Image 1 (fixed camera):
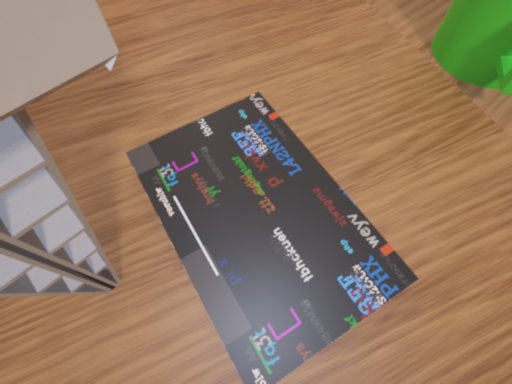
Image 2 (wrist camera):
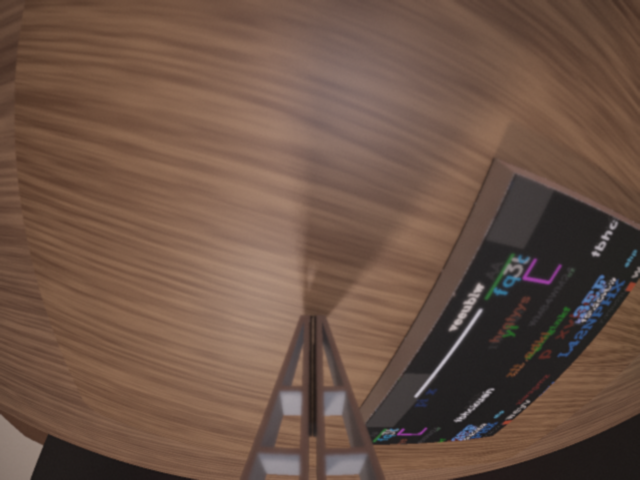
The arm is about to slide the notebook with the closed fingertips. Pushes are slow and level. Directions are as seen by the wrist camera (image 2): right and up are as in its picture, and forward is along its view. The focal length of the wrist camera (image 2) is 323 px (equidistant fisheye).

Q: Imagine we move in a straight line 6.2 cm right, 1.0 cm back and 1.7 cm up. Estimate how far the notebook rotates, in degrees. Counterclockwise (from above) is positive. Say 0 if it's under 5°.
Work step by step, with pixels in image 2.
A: The push goes from [313, 324] to [506, 270].
In image 2, it goes mostly right.
The center of mass is at [501, 357]. Projected to the push's height, it's at [500, 353].
The push's line passes above the center of mass.
Pushing right, above the center of mass, turns it clockwise.
Answer: -18
